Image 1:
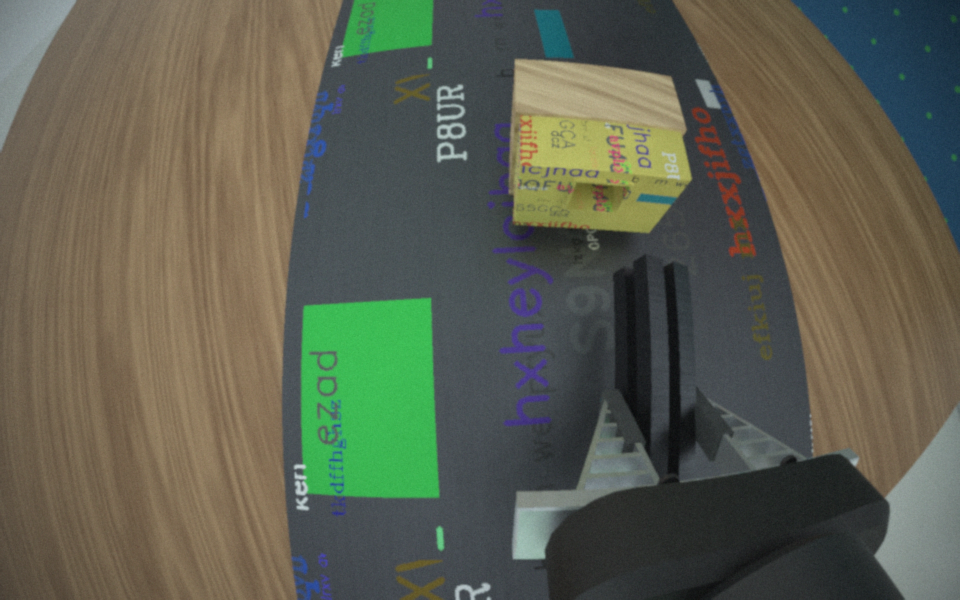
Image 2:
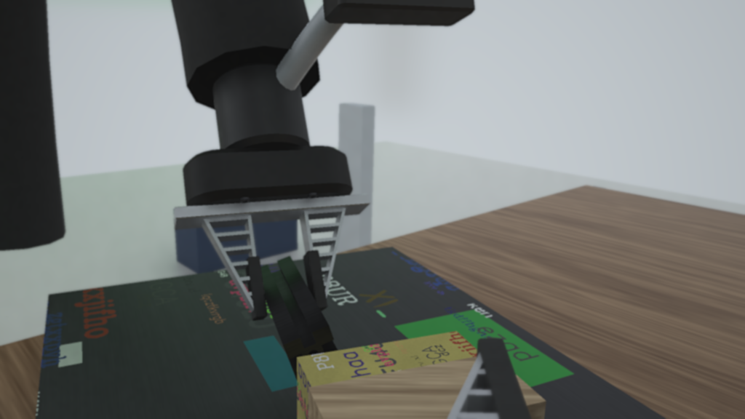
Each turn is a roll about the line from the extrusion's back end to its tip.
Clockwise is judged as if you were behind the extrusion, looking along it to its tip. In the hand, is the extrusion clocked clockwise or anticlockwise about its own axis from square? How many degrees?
Clockwise, 18.3°
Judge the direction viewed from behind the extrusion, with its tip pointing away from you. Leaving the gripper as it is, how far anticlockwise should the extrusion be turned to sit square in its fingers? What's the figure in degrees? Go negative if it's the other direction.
18.3
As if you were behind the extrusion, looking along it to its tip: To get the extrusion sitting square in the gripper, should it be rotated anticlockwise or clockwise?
Anticlockwise
